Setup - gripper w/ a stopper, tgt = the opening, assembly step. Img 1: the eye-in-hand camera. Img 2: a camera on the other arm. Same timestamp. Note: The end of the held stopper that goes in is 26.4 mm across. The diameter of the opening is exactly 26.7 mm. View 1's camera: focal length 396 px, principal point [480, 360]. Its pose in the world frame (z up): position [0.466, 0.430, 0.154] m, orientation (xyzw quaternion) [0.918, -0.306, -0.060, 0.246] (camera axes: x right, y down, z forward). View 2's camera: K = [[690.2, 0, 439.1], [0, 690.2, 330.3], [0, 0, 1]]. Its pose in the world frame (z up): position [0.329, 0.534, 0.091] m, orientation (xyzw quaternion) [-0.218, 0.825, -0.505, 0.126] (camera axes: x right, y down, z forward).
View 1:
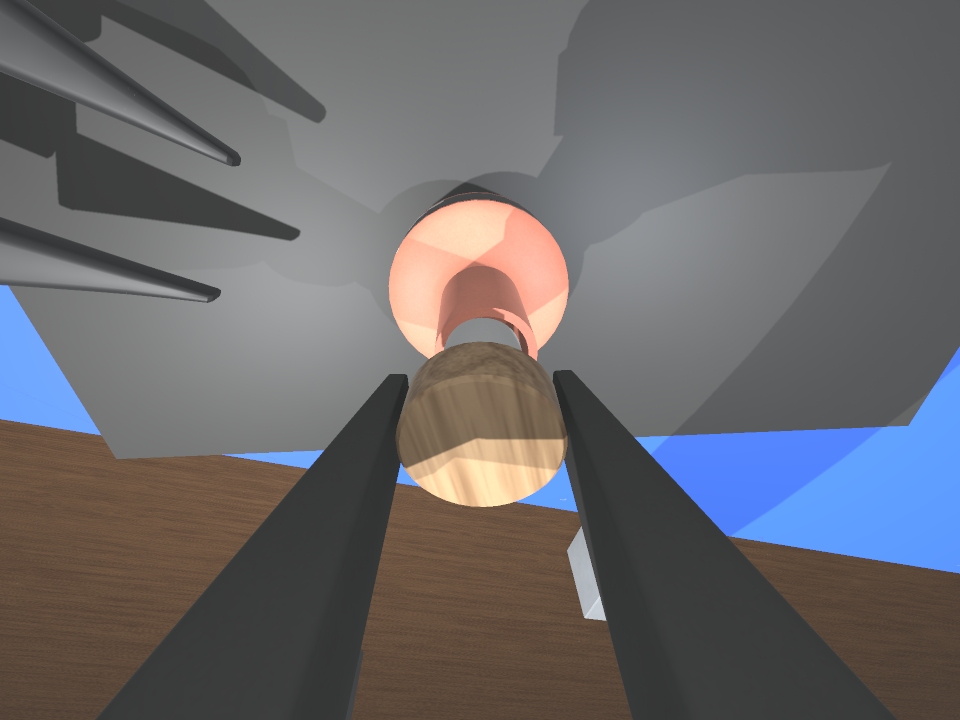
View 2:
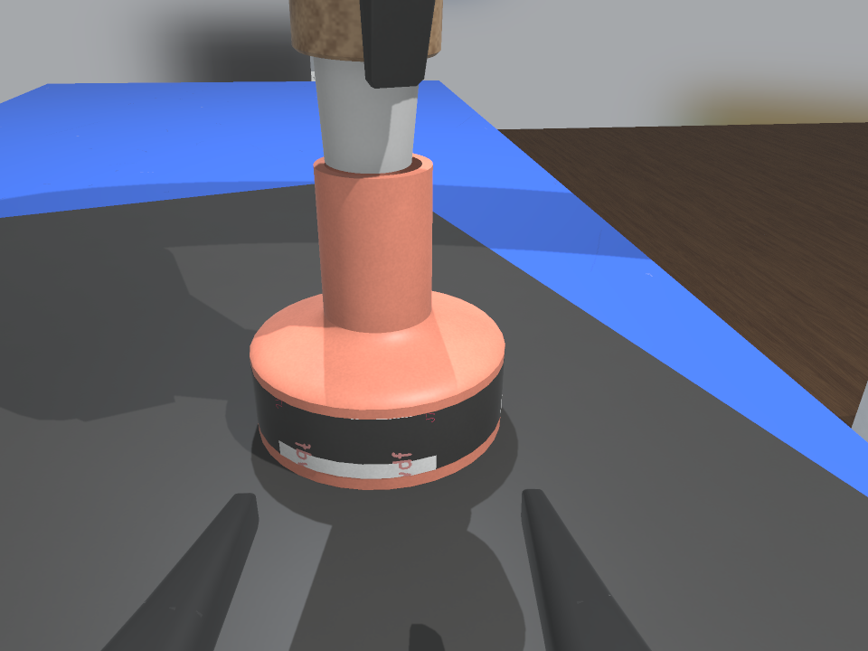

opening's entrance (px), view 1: [486, 355]
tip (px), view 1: [482, 352]
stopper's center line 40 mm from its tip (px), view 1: [481, 438]
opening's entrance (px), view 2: [373, 163]
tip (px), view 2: [368, 160]
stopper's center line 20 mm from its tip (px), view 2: [367, 83]
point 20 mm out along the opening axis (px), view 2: [371, 86]
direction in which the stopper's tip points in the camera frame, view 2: [-0.04, 0.87, 0.50]
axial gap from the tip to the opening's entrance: 0.12 cm
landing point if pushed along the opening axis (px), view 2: [368, 164]
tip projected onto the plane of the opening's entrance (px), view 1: [482, 350]
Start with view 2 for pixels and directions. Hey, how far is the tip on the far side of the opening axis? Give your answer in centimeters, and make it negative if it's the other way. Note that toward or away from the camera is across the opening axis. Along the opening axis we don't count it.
-0.17
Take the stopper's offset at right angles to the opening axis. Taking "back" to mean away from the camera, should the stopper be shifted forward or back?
back
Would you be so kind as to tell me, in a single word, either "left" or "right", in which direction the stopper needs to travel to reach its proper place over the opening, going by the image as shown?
right
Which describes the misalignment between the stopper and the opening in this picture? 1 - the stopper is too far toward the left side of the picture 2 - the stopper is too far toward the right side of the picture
1
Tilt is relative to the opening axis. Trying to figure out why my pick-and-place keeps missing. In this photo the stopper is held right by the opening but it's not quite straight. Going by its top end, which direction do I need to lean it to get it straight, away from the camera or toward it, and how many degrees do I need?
Away from the camera, 3°
